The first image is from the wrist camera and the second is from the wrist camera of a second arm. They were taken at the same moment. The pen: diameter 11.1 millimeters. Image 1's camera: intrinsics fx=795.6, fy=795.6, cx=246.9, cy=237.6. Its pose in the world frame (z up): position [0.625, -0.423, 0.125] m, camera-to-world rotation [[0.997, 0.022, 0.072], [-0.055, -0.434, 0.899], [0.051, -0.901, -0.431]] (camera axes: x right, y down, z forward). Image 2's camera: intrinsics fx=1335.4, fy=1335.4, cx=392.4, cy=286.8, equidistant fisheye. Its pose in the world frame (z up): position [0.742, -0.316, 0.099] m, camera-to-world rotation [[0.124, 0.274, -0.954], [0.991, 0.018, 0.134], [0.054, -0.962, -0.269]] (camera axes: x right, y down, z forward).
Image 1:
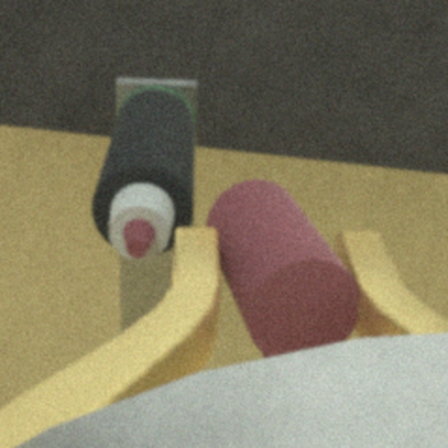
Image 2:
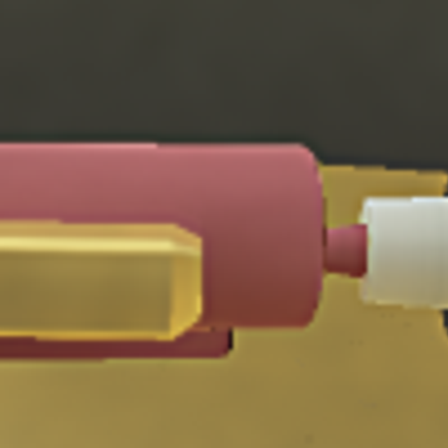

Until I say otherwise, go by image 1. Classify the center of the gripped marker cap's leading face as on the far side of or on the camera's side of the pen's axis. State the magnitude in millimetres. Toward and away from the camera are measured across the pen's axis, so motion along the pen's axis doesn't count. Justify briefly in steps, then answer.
Image 1: leading end at [252, 223], pen at [136, 249]
Image 2: leading end at [303, 237], pen at [304, 250]
Let g be the gap along the axis, d the offset away from image 1's camera, and s the offset to the right in image 1
s ≈ 18.4 mm
In image 1 it looks -6.8 mm out along the axis: 0.45 g + 0.88 d - 0.14 s = -6.8
In image 2 it looks 0.1 mm out along the axis: 1.0 g + 0.02 d - 0.07 s = 0.1
Solving: g = 1.5 mm, d = -5.6 mm
Answer: 5.6 mm to the camera's side

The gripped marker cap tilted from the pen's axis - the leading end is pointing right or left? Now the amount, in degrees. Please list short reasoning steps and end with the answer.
Leading end at [252, 223]
20 mm back along its center line: [286, 281]
If it were straight, that would be at [261, 284]
The difference has a component of 25.1 px right
At about 7.33 px/mm, that's 25.1 / 7.33 = 3.4 mm
Its rear end leans asin(3.4 / 20) = 10° that way, so its leading end points left
Answer: 10° left

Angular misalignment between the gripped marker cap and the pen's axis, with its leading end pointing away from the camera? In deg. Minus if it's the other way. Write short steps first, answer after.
Leading end at [252, 223]
20 mm back along its center line: [286, 281]
If it were straight, that would be at [261, 284]
The difference has a component of 2.5 px towards the camera
At about 6.46 px/mm, that's 2.5 / 6.46 = 0.4 mm
Its rear end leans asin(0.4 / 20) = 1° that way, so its leading end points away from the camera
Answer: 1

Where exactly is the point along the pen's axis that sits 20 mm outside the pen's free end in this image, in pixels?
[126, 313]

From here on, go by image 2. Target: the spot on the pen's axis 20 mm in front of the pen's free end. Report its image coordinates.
[99, 246]

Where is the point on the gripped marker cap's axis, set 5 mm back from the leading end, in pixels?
[244, 237]

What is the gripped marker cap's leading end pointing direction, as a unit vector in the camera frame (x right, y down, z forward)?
[0.95, -0.01, 0.30]

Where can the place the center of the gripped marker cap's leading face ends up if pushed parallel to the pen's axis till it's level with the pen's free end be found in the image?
[320, 238]

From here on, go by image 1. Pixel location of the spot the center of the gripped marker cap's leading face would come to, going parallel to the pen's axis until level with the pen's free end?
[251, 219]

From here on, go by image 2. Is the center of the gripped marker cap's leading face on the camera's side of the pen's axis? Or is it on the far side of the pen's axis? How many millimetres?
19.1 mm to the camera's side

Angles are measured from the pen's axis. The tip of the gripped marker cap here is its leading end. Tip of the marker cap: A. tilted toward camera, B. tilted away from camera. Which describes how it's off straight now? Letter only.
B

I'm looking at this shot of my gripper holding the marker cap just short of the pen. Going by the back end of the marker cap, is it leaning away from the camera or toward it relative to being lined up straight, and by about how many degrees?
Toward the camera, 10°
